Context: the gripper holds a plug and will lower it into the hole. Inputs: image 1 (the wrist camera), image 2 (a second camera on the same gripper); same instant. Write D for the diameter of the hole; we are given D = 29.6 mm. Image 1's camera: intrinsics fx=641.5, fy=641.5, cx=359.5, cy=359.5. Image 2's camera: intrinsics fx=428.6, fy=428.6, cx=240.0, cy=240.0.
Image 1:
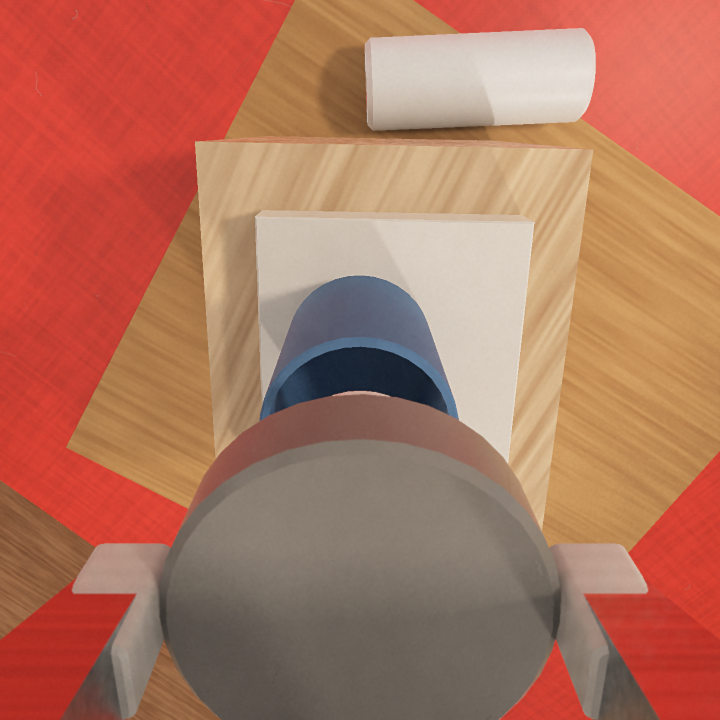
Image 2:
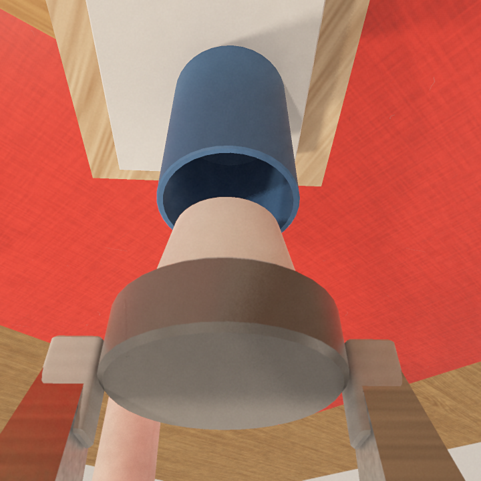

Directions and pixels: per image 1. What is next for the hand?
It's lined up and straight, so push it straight in.
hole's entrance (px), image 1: (359, 433)
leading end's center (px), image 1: (360, 460)
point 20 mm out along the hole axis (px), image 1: (358, 500)
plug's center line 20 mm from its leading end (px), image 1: (360, 542)
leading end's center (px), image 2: (227, 235)
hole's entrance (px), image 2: (228, 205)
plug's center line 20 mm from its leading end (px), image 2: (225, 317)
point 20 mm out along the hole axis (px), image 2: (227, 276)
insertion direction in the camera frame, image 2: [-0.01, -0.75, 0.66]
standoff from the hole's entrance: 9 mm
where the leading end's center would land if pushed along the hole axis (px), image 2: (227, 205)
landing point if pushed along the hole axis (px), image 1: (360, 433)
